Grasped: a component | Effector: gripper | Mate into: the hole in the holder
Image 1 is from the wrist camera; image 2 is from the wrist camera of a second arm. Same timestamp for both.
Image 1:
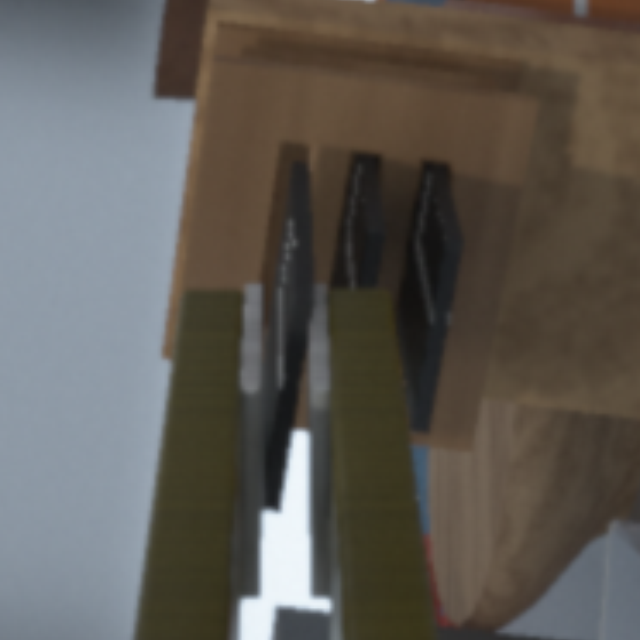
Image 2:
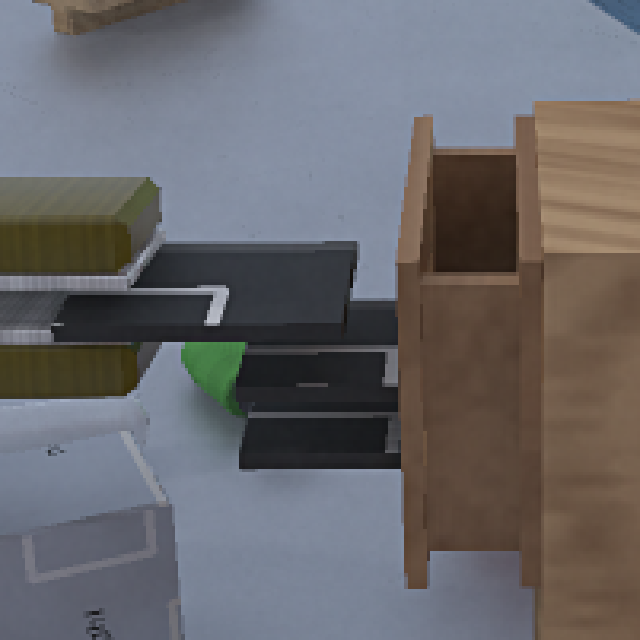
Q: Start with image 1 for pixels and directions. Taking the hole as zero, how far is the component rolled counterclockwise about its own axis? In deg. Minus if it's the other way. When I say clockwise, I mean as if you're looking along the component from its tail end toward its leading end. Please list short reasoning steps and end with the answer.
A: Across its leading end, its midline runs from (278, 252) to (295, 255)
Matched to the hole, that would run from (278, 252) to (295, 255)
So it's rolled about 0°
Answer: 0
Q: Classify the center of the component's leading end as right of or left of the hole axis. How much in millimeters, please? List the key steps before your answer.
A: Leading end at (287, 253), hole at (283, 240)
Gap along the axis ≈ 6.5 mm
Pushed straight in, it lands at (286, 229)
Its miss has a component of 3.4 px right
Scale that way ≈ 8.14 px/mm
Offset = 3.4 / 8.14 = 0.4 mm
Answer: right, 0.4 mm
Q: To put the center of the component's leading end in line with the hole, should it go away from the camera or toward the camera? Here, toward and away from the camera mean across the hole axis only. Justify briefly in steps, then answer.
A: Image 1: leading end at (287, 253), hole at (283, 240)
Image 2: leading end at (351, 288), hole at (407, 281)
Let g be the gap along the axis, d the offset away from image 1's camera, and s the offset to the right in image 1
s ≈ 0.4 mm
In image 1 it looks 1.6 mm out along the axis: 0.45 g + 0.89 d = 1.6
In image 2 it looks 6.6 mm out along the axis: 1.0 g - 0.05 d - 0.01 s = 6.6
Solving: g = 6.5 mm, d = -1.5 mm
Answer: away
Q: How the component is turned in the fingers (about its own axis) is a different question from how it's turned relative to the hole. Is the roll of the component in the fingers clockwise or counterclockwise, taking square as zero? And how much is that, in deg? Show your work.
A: Across its leading end, its midline runs from (278, 252) to (295, 255)
Square in the fingers, that would run from (278, 253) to (295, 253)
So it's rolled about 8° clockwise
Answer: clockwise, 8°
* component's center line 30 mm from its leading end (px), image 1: (287, 395)
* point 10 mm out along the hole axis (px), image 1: (283, 279)
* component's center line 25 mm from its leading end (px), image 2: (135, 290)
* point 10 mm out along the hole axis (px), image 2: (321, 281)
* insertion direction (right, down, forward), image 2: [1.00, -0.01, 0.00]
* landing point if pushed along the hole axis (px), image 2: (407, 288)
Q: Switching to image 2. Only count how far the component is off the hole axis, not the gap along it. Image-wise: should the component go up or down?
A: Up
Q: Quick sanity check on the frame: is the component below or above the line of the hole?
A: Below
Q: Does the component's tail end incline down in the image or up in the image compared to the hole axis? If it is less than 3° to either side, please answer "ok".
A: ok
